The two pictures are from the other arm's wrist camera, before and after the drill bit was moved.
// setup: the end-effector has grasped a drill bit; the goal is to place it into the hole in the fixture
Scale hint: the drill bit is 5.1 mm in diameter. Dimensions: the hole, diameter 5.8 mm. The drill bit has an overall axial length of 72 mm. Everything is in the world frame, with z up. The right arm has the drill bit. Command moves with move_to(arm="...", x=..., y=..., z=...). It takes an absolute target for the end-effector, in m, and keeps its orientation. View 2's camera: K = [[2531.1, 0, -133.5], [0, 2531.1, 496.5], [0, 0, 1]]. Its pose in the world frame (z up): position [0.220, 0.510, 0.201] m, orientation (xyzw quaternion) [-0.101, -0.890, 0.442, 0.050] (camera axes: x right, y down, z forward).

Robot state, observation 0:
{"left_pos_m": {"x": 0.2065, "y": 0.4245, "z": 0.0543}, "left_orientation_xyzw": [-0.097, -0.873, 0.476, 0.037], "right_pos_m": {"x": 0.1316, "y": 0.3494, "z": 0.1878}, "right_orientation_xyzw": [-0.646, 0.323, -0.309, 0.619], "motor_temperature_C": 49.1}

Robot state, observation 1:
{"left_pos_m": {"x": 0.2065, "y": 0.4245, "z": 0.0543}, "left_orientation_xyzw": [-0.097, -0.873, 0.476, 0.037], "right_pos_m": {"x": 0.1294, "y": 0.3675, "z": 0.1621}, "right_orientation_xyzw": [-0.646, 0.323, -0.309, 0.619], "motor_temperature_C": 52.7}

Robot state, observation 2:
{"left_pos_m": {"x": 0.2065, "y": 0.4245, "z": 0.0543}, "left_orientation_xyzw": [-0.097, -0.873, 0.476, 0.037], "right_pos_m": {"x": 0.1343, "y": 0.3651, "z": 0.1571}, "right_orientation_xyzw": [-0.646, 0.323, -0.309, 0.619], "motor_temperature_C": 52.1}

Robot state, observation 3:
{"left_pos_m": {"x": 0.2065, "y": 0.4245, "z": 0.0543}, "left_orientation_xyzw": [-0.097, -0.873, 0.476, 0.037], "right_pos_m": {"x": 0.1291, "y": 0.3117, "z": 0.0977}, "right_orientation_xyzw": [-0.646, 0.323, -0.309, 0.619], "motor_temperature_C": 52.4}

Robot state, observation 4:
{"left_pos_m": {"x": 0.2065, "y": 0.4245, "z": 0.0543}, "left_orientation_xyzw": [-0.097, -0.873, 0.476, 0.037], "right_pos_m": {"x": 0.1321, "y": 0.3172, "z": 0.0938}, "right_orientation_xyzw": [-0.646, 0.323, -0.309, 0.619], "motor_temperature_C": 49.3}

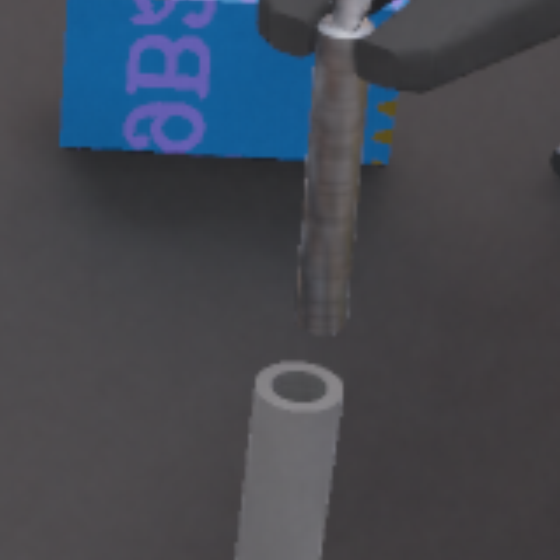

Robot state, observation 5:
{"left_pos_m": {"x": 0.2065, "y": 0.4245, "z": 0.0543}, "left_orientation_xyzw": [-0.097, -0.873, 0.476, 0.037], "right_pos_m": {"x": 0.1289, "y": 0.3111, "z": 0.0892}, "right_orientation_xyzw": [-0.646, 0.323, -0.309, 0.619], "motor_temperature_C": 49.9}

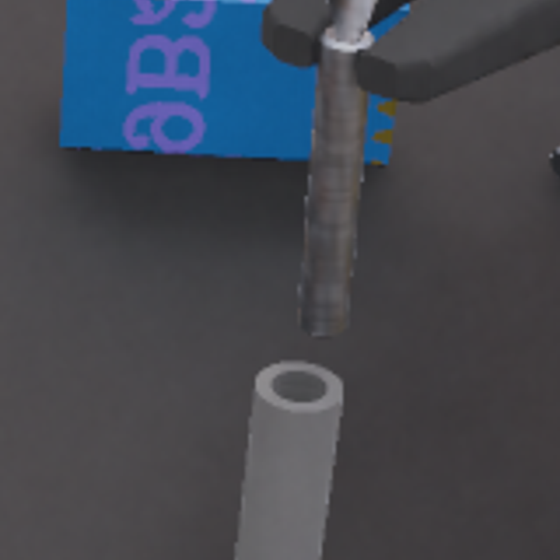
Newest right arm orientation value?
[-0.646, 0.323, -0.309, 0.619]

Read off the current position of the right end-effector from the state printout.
{"x": 0.1289, "y": 0.3111, "z": 0.0892}

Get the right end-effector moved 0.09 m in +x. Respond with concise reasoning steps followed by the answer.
Now at {"x": 0.1289, "y": 0.3111, "z": 0.0892}
Move by {"x": 0.0900, "y": 0.0000, "z": 0.0000}
x: 0.1289 + 0.0900 = 0.2189
y: 0.3111 + 0.0000 = 0.3111
z: 0.0892 + 0.0000 = 0.0892
Answer: move_to(arm="right", x=0.2189, y=0.3111, z=0.0892)
